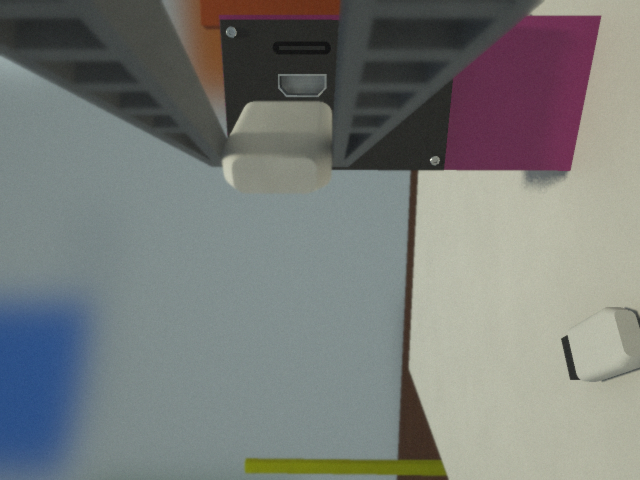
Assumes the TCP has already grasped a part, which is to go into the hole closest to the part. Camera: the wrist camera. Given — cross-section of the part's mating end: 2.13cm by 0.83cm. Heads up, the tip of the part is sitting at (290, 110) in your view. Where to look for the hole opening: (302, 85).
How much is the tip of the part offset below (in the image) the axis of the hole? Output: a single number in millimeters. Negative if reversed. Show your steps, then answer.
Leading end at (290, 110), hole at (302, 85)
Gap along the axis ≈ 85.4 mm
Pushed straight in, it lands at (302, 91)
Its miss has a component of 5.7 px down in the image
Scale that way ≈ 2.13 px/mm
Offset = 5.7 / 2.13 = 2.7 mm
Final answer: +2.7
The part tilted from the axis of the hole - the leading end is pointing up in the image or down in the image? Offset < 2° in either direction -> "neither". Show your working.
Leading end at (290, 110)
50 mm back along its center line: (274, 175)
If it were straight, that would be at (275, 134)
The difference has a component of 42.2 px down in the image
At about 4.32 px/mm, that's 42.2 / 4.32 = 9.8 mm
Its rear end leans asin(9.8 / 50) = 11° that way, so its leading end points up in the image
Final answer: up
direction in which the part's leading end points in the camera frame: [0.02, -0.54, 0.84]
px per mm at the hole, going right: 2.0
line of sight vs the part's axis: 18°
